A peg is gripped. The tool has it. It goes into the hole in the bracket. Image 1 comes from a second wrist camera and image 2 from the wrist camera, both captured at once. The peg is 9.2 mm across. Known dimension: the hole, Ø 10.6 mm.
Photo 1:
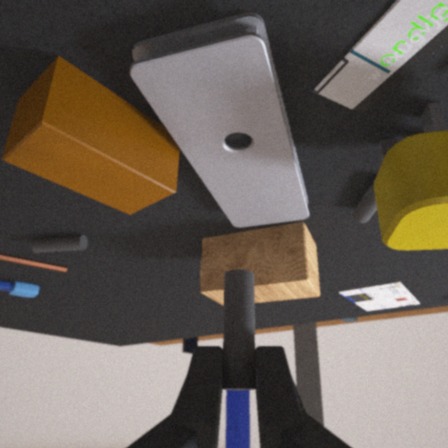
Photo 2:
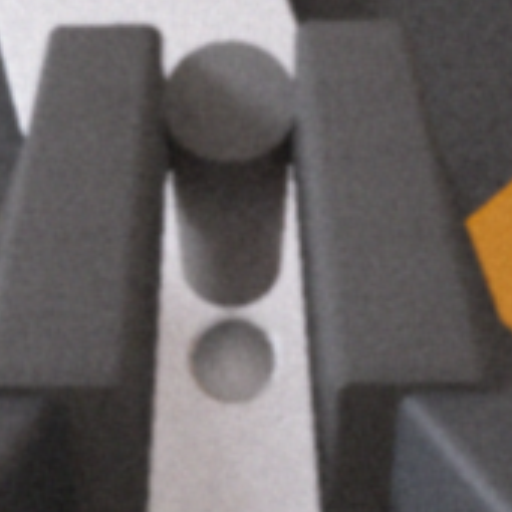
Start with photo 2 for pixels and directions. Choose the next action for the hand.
Shift the peg 0.56 cm toward the top of the picture. Then slide it straight in.
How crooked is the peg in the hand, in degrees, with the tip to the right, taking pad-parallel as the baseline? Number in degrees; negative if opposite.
0
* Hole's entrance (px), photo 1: [238, 143]
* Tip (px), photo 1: [239, 274]
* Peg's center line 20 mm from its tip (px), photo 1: [239, 341]
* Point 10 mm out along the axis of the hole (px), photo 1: [238, 165]
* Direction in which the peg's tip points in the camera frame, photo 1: [0.00, -0.92, 0.39]
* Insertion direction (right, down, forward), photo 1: [0.00, -0.92, 0.39]
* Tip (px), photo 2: [231, 259]
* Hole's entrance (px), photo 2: [234, 356]
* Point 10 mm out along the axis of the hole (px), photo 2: [234, 334]
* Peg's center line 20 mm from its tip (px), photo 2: [230, 172]
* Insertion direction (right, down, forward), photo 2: [0.01, 0.44, 0.90]
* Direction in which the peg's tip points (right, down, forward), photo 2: [0.01, 0.44, 0.90]
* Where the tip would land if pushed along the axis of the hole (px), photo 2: [232, 400]
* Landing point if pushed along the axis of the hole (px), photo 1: [239, 133]
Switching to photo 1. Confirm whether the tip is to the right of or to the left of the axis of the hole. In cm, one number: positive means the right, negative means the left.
0.03
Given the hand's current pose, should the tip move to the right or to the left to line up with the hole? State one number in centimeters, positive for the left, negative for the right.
0.03
